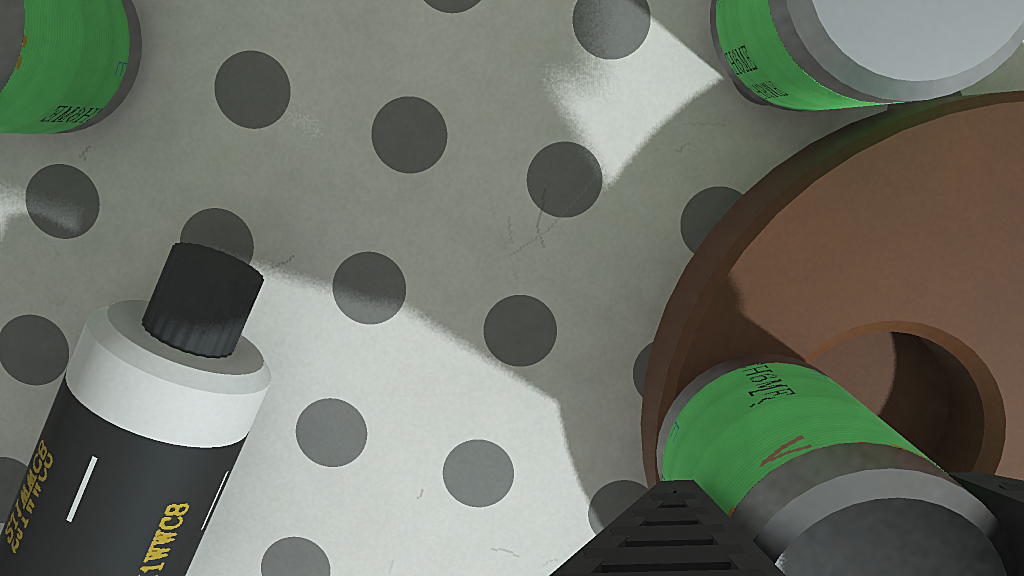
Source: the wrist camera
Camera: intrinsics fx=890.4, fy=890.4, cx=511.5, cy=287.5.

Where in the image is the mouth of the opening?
[887, 435]

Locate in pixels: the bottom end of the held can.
[753, 446]

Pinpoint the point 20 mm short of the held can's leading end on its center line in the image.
[802, 509]

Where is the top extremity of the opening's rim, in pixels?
[894, 334]

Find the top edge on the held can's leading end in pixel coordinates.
[758, 363]

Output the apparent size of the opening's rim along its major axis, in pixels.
211

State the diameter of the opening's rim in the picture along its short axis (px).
193

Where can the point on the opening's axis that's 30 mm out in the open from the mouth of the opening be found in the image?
[996, 526]

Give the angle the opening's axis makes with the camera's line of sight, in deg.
28

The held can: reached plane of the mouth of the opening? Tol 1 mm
Yes

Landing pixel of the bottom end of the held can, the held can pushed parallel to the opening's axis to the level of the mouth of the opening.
[751, 443]

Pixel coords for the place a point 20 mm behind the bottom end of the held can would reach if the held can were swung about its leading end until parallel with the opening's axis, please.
[795, 502]

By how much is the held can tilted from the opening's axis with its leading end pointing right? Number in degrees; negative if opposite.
-2

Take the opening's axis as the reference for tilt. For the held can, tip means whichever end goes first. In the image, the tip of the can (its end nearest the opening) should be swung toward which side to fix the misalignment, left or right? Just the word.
right

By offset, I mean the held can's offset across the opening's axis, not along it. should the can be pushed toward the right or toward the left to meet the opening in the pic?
toward the right

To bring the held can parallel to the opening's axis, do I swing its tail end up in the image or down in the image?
Up

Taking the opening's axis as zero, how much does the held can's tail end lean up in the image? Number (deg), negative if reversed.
-3

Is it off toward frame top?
No

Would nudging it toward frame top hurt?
No
